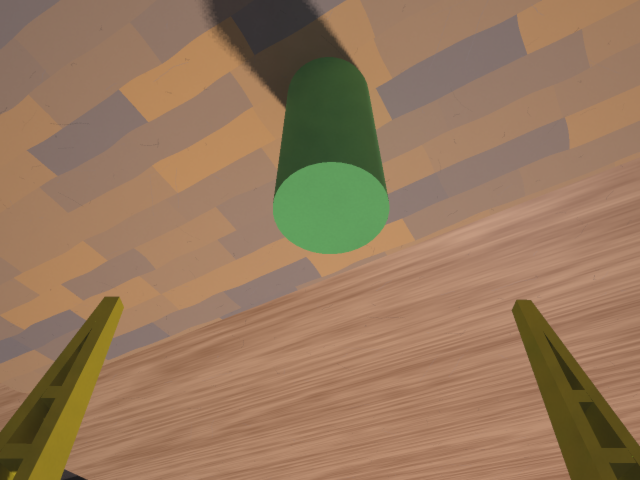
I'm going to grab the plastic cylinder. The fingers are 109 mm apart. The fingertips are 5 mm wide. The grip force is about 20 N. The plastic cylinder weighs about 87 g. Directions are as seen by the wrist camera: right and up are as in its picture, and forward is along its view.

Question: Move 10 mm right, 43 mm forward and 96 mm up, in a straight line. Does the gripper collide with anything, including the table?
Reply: No

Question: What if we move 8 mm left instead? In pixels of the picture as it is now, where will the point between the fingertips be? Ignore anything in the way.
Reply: (289, 303)

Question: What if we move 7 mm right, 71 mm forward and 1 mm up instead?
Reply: (334, 277)

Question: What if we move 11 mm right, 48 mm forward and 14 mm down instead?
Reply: (346, 322)

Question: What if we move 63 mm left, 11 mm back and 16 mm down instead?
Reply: (71, 371)
